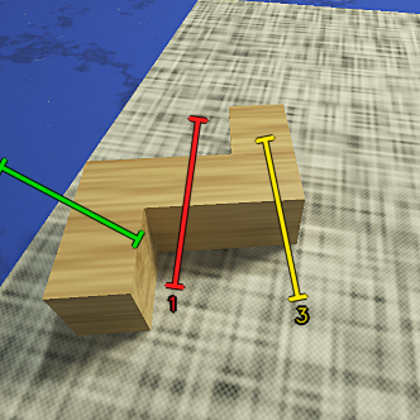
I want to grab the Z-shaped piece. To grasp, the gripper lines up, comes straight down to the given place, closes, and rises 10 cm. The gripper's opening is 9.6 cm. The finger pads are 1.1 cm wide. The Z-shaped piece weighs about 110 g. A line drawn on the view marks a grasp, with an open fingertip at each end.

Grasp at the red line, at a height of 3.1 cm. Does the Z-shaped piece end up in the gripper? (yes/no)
yes
